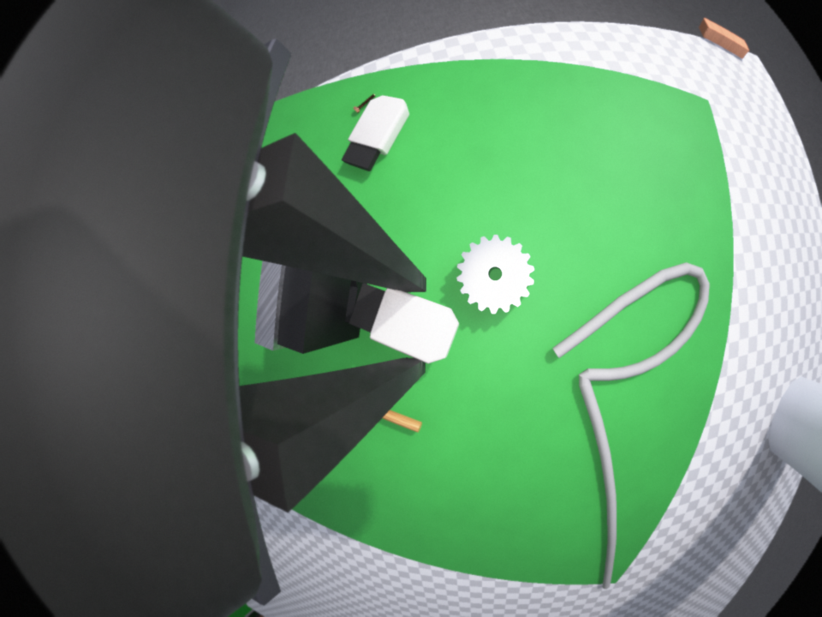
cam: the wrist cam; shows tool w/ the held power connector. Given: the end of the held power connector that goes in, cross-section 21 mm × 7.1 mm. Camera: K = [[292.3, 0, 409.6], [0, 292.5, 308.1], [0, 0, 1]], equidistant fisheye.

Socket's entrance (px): [351, 302]
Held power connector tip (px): [358, 303]
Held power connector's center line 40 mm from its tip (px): [432, 332]
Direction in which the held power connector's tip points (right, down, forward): [-0.90, -0.34, 0.28]
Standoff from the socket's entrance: 4.2 mm
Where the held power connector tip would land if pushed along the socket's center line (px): [351, 301]
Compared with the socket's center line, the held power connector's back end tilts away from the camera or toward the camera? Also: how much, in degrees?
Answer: Away, 2 degrees
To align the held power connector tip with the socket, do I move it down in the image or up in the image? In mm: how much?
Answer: 0.0 mm
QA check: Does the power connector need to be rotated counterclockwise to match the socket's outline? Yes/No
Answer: Yes
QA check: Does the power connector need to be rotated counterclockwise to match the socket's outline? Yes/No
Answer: Yes
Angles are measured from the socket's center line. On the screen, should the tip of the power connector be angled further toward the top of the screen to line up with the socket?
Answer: No
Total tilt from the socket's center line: 9 degrees
